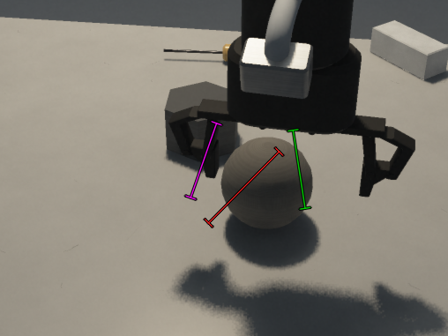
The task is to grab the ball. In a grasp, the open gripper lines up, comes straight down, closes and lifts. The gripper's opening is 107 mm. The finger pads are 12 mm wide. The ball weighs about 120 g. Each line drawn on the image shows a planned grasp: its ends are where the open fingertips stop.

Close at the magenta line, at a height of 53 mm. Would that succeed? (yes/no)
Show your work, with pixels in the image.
Open fingertips: [190, 197] and [216, 123]
Way in: clear.
Between the pads: nothing. They close 13 mm to the side of it.
Answer: no
